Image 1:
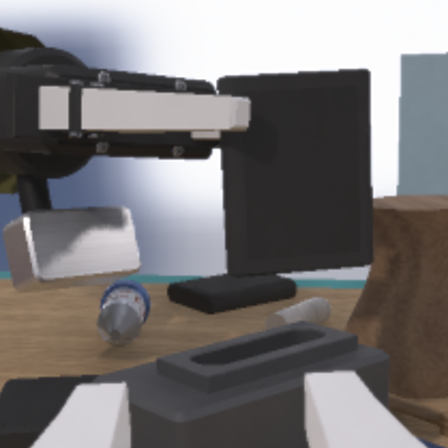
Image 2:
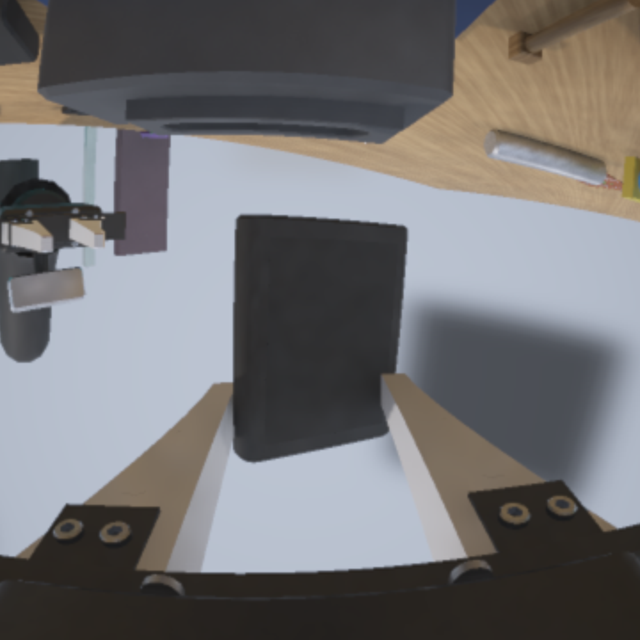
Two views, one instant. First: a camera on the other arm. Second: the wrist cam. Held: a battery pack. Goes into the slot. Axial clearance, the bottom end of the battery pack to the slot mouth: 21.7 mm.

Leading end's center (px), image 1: [300, 269]
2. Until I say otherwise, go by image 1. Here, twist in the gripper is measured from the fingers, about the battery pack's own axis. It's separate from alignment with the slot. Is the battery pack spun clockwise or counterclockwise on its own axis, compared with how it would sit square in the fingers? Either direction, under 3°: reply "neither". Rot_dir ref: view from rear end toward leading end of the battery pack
Clockwise
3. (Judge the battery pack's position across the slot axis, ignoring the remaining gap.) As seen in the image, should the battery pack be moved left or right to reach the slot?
Left
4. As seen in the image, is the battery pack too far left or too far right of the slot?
Too far right
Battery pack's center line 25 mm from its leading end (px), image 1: [297, 189]
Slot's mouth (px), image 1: [259, 345]
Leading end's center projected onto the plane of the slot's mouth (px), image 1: [301, 335]
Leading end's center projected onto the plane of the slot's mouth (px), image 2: [334, 133]
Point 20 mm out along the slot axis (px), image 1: [258, 283]
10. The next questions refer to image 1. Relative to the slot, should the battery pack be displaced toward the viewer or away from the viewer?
Toward the viewer
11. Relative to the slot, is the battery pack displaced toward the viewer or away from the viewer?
Away from the viewer
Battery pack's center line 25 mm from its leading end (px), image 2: [323, 317]
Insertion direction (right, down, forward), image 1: [0.04, 0.96, 0.29]
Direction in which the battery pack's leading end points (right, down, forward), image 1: [0.06, 0.97, 0.23]
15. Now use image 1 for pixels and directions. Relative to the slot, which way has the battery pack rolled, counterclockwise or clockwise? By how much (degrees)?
28° clockwise
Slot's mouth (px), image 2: [265, 128]
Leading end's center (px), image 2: [328, 219]
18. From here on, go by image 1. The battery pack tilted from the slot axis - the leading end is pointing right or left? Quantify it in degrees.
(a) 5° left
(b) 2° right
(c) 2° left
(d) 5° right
b
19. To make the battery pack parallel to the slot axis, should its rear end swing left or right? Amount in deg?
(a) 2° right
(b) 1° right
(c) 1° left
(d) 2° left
a
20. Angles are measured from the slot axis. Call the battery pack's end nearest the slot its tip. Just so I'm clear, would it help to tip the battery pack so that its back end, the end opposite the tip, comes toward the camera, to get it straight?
Yes
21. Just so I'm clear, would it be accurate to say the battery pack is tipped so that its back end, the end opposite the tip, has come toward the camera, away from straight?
No
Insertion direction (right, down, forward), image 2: [0.06, -0.94, -0.34]
